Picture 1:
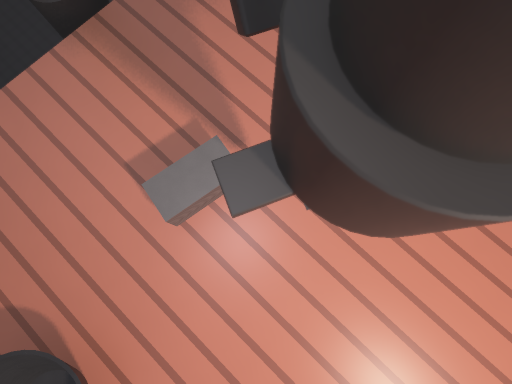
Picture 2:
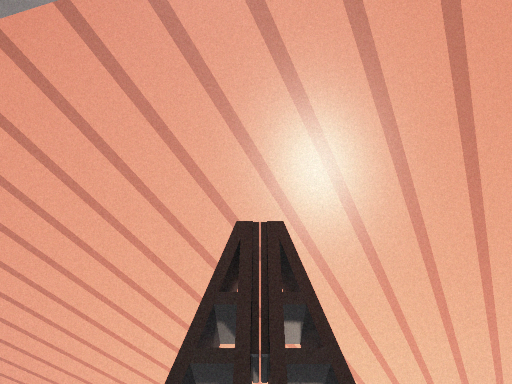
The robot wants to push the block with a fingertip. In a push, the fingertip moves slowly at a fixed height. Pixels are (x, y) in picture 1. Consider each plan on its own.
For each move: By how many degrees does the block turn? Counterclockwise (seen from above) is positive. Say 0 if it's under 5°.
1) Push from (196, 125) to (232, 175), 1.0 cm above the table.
-43
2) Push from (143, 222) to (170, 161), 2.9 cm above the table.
-37
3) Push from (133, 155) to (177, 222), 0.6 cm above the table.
50
